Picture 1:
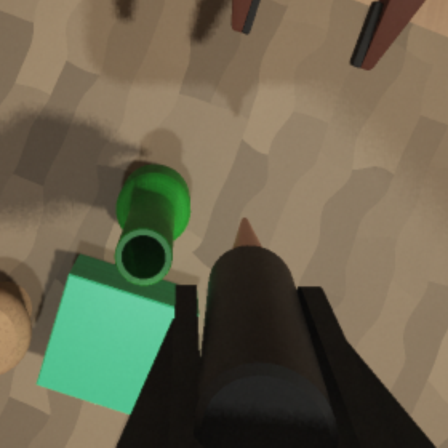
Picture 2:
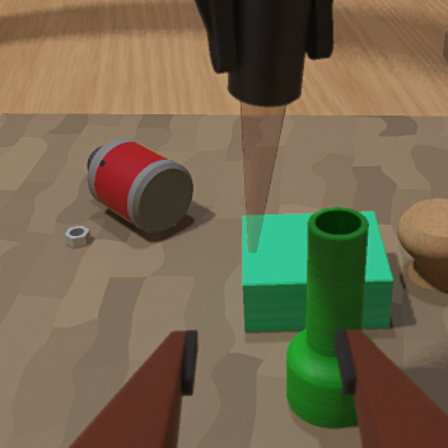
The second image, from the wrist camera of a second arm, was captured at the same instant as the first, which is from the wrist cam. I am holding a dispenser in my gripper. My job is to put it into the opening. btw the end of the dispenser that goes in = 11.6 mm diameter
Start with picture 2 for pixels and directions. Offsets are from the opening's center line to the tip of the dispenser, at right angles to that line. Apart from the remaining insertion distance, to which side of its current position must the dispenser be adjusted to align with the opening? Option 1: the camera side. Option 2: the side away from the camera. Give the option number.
2

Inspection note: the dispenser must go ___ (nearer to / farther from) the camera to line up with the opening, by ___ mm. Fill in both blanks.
Farther from, 22.7 mm

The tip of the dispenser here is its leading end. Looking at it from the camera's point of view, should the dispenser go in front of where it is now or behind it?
behind

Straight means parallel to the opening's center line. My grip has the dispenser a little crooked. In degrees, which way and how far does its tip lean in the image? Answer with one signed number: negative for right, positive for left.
5°

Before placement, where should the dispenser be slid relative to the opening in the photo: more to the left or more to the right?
It should be slid more to the right.

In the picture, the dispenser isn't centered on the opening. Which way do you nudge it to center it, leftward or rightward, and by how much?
Rightward, 24.0 mm

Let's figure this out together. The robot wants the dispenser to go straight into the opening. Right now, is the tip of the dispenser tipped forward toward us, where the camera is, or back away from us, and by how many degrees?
Forward toward us, 2 degrees.
